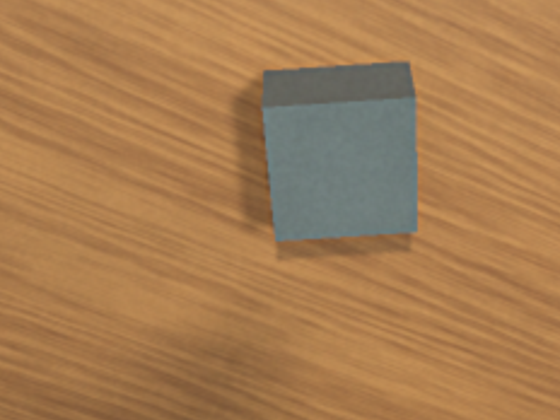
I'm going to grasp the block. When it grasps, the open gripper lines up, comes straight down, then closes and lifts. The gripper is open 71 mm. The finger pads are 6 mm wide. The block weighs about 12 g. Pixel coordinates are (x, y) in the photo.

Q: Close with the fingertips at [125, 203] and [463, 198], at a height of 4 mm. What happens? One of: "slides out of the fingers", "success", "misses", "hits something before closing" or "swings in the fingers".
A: success
